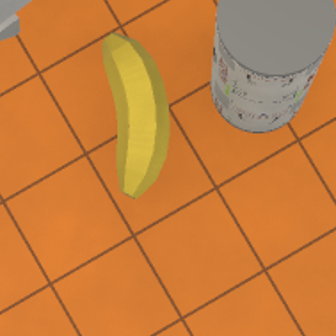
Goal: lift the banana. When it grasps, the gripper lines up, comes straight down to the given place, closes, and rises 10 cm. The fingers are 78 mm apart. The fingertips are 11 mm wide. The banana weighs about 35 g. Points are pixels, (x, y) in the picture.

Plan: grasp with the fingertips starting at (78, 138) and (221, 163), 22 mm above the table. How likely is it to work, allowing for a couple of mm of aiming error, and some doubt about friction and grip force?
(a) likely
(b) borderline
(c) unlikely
b
